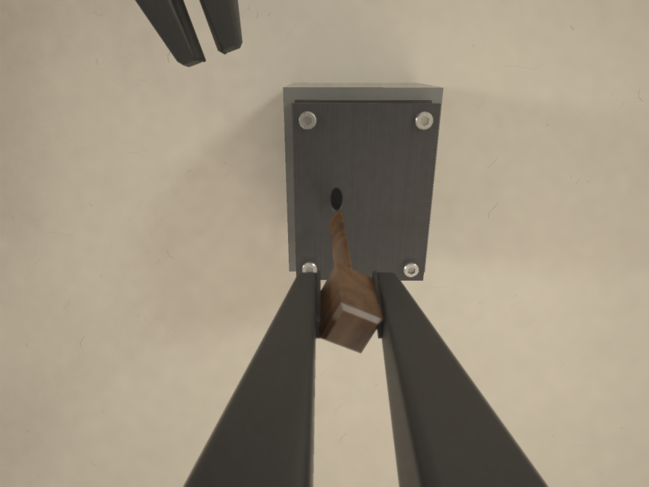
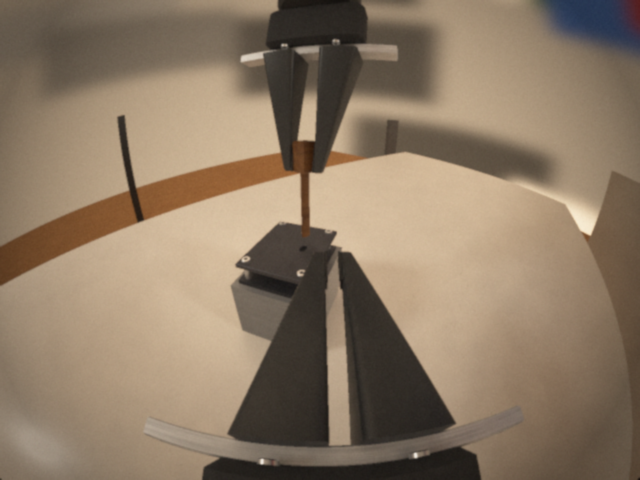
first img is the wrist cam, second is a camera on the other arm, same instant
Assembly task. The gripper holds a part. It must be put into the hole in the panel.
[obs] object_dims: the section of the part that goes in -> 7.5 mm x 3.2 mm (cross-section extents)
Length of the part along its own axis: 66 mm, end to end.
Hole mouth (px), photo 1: (336, 199)
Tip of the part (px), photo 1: (336, 219)
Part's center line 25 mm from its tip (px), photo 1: (340, 249)
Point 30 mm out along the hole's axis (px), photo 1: (337, 227)
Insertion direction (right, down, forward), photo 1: [0.01, -0.38, 0.92]
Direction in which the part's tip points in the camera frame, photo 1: [-0.03, -0.43, 0.90]
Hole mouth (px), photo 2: (303, 248)
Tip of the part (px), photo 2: (306, 235)
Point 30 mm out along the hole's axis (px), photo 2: (302, 209)
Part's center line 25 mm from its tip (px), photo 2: (305, 202)
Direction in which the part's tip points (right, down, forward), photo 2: [0.00, 0.90, 0.44]
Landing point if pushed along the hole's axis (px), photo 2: (306, 244)
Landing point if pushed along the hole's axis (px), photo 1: (335, 212)
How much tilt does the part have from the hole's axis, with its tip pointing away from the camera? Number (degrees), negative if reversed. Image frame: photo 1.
-3
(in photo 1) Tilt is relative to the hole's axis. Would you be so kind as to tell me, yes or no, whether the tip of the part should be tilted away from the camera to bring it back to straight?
Yes
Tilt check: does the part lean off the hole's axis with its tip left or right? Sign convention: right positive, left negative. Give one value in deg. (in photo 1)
-2
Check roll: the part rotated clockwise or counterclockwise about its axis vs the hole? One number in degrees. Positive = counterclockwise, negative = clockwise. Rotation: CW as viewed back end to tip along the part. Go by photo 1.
-26
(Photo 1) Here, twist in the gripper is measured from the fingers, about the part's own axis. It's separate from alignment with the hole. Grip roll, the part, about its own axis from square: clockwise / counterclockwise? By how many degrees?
26 degrees clockwise
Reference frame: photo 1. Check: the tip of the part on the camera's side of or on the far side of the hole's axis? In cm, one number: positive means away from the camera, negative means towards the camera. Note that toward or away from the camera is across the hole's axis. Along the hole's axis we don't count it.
0.50
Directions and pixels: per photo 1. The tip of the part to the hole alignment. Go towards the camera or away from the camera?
Towards
